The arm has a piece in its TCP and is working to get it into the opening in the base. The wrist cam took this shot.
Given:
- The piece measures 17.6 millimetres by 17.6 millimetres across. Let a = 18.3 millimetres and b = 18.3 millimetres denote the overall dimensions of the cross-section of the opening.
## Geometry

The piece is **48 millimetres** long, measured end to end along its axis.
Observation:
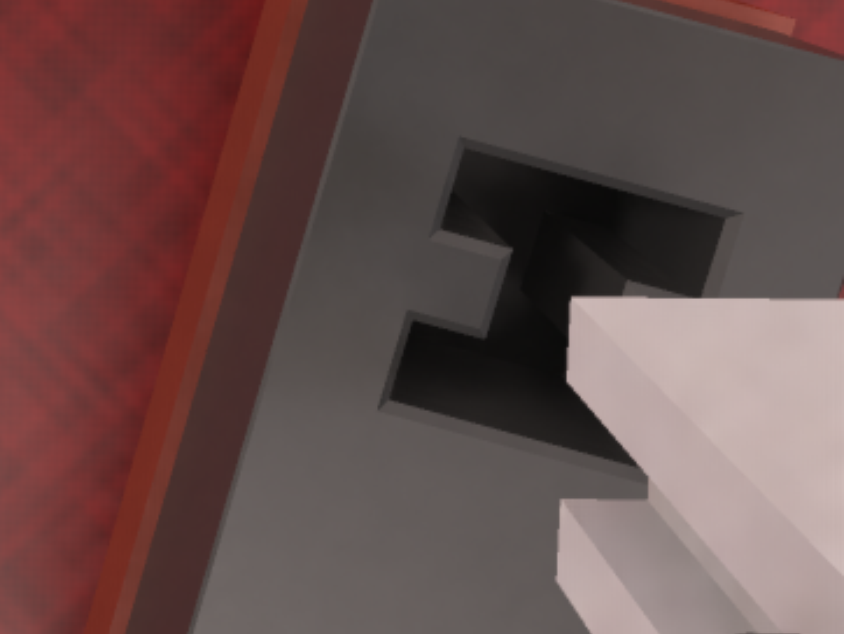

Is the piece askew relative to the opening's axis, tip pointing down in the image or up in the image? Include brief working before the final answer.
Tip at (713, 441)
10 mm back along its center line: (782, 512)
If it were straight, that would be at (778, 504)
The difference has a component of 8.1 px down in the image
At about 17.91 px/mm, that's 8.1 / 17.91 = 0.5 mm
Its tail end leans asin(0.5 / 10) = 3° that way, so its tip points up in the image
Final answer: up
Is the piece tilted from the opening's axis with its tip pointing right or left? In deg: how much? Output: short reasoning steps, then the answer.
Tip at (713, 441)
10 mm back along its center line: (782, 512)
If it were straight, that would be at (778, 504)
The difference has a component of 4.6 px right
At about 18.81 px/mm, that's 4.6 / 18.81 = 0.2 mm
Its tail end leans asin(0.2 / 10) = 1° that way, so its tip points left
Final answer: left, 1 degree
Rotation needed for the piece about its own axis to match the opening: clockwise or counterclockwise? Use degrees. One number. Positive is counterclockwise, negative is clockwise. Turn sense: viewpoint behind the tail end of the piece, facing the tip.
-15
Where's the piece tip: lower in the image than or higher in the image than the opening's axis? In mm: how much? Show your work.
Tip at (713, 441), opening at (559, 313)
Gap along the axis ≈ 18.1 mm
Pushed straight in, it lands at (619, 351)
Its miss has a component of 37.7 px down in the image
Scale that way ≈ 14.36 px/mm
Offset = 37.7 / 14.36 = 2.6 mm
Final answer: lower, 2.6 mm
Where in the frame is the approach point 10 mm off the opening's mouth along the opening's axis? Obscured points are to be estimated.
(602, 356)
